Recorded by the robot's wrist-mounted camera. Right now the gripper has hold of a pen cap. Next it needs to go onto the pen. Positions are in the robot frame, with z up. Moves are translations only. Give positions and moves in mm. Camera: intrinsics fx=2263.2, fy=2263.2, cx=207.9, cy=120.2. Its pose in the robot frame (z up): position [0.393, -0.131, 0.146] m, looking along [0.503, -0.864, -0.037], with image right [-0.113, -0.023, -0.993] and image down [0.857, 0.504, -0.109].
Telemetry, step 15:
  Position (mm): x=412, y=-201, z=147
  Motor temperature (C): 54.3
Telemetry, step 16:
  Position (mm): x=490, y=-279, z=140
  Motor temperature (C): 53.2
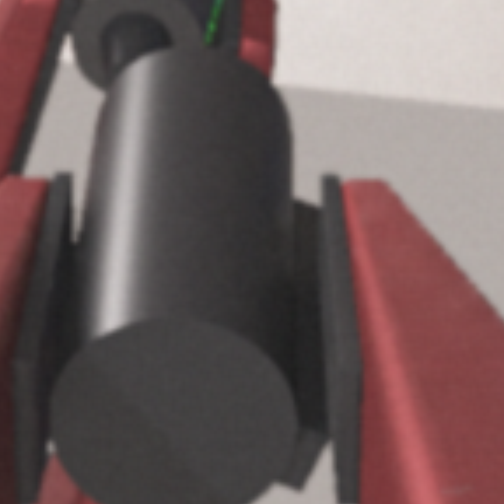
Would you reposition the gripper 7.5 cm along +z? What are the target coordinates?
x=490, y=-279, z=215
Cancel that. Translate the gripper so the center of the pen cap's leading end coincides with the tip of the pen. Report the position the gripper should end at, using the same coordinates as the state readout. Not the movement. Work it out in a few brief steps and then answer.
Now at x=490, y=-279, z=140
Move by x=-1, y=-6, z=6
x: 490 - 1 = 489
y: -279 - 6 = -285
z: 140 + 6 = 146
Answer: x=489, y=-285, z=146
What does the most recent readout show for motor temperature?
53.2 C
